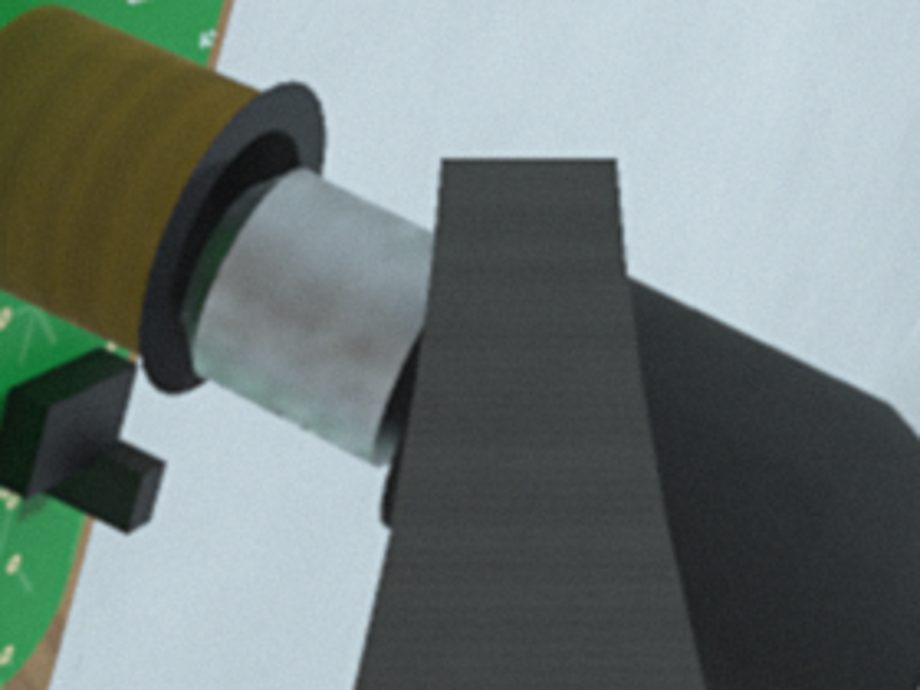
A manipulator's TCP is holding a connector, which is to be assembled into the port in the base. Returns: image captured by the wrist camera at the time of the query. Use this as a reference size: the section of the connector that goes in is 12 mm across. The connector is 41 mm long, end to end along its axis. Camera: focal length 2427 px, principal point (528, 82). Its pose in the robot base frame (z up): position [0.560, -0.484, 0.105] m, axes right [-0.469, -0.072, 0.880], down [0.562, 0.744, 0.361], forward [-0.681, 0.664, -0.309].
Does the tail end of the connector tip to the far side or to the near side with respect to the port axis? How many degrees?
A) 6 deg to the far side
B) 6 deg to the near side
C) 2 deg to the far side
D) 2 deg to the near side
A
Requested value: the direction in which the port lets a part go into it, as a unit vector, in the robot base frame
[0.00, 0.00, -1.00]
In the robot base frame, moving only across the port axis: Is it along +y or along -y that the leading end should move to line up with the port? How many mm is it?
2 mm +y
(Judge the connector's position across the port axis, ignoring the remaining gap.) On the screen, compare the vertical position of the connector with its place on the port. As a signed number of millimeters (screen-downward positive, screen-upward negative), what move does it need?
-1 mm
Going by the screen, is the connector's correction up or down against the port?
The correction is up on the screen.
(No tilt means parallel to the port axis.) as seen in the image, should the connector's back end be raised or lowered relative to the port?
it should be raised.
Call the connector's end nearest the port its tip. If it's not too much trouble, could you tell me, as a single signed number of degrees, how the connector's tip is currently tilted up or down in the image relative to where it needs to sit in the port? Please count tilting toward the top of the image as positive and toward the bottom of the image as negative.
+2°
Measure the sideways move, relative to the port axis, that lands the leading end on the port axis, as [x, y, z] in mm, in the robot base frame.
[-3.3, 2.2, 0.0]
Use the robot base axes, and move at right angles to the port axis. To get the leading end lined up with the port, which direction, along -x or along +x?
-x
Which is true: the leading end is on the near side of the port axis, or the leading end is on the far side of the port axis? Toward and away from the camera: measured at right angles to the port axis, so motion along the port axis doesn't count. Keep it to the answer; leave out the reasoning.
Near side
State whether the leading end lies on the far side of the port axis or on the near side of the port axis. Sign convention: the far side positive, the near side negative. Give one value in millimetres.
-4
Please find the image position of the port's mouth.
(236, 238)
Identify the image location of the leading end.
(226, 258)
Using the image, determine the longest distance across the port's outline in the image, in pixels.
237
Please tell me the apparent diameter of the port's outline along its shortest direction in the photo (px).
92
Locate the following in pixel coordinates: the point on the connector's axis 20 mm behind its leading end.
(565, 430)
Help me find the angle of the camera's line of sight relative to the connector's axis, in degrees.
73
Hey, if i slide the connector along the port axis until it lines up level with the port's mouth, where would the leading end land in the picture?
(202, 247)
